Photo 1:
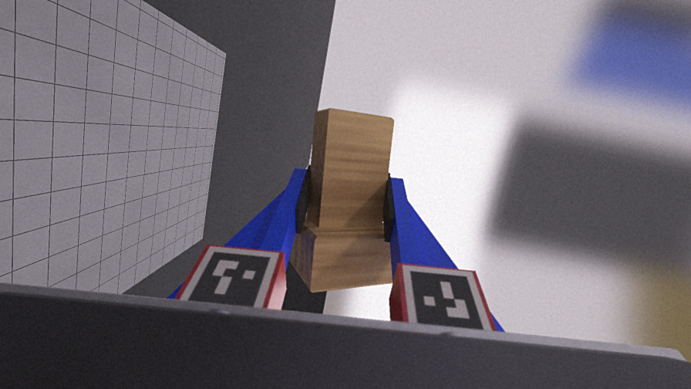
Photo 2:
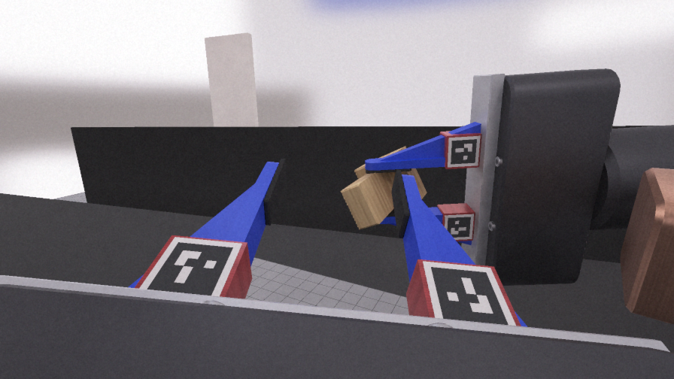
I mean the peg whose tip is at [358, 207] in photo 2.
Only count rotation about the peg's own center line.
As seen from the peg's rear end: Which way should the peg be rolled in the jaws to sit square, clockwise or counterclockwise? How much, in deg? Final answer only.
25.4° counterclockwise
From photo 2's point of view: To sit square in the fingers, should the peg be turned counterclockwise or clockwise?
Clockwise
